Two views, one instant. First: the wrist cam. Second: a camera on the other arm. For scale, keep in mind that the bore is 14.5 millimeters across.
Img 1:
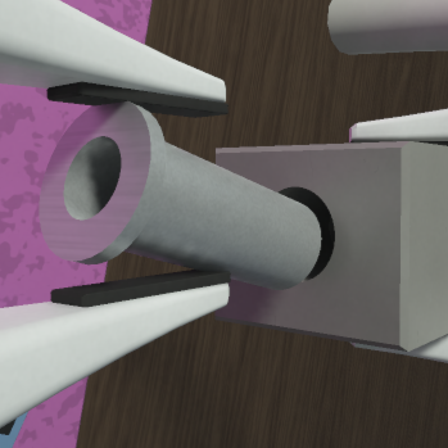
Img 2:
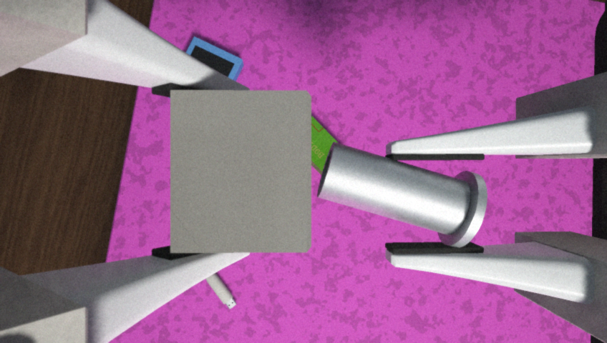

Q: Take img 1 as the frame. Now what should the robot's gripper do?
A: Tilt the held bushing's rear end 16° toward the bottom of the picture, pivoting on its tip. Shift the held bushing 0.1 cm toward the top of the picture and 0.1 cm further from the camera. Then push it straight in.
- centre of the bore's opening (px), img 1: (295, 234)
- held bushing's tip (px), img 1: (283, 245)
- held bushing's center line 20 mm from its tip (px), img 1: (185, 210)
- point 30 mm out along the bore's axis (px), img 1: (137, 249)
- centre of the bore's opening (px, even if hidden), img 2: (308, 175)
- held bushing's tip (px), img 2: (325, 169)
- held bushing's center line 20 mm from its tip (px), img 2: (408, 193)
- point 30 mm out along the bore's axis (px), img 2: (437, 175)
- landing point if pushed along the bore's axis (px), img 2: (308, 169)
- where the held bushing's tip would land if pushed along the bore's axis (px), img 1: (299, 243)
